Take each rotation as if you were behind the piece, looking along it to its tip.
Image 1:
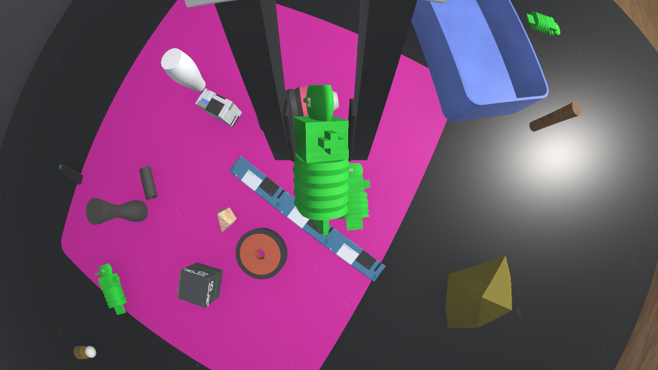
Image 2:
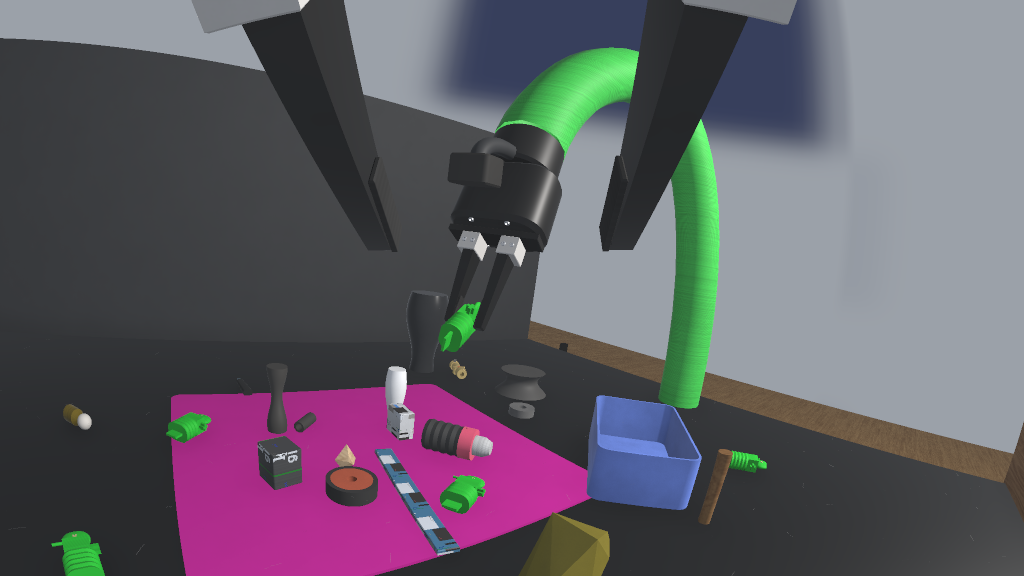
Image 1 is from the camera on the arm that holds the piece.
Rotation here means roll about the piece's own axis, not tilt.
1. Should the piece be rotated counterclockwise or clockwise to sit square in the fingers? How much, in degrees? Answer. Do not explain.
20° clockwise
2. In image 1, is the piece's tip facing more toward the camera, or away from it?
Away
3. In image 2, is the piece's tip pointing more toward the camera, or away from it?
Toward
